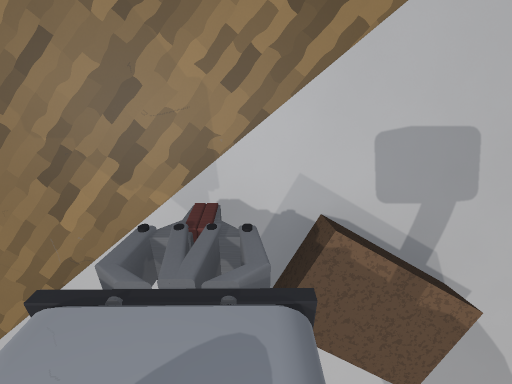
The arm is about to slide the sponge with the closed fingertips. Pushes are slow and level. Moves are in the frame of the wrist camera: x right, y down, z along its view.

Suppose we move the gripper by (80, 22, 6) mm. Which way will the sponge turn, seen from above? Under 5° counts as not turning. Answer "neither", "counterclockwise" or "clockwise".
clockwise
